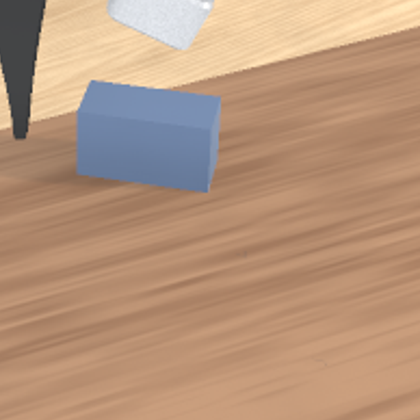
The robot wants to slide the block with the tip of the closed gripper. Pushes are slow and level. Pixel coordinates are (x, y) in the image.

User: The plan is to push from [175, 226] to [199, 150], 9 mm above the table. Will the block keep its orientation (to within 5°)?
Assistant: No
